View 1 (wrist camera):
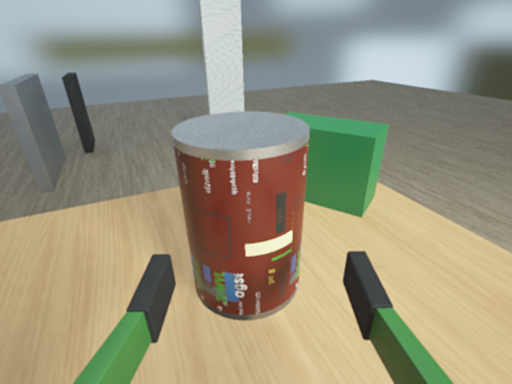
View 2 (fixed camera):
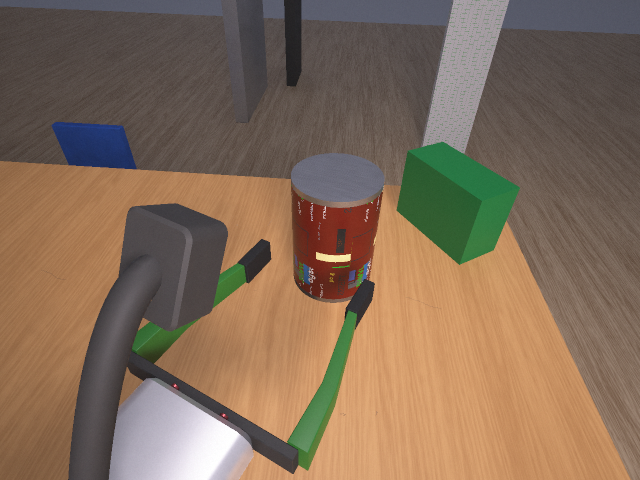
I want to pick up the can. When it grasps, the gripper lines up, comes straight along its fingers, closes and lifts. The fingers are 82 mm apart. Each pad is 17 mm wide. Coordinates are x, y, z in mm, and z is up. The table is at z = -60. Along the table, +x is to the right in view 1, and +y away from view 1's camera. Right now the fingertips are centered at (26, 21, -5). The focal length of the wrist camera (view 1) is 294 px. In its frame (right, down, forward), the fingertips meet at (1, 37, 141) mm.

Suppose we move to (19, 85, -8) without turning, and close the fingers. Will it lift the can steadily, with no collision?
Yes.
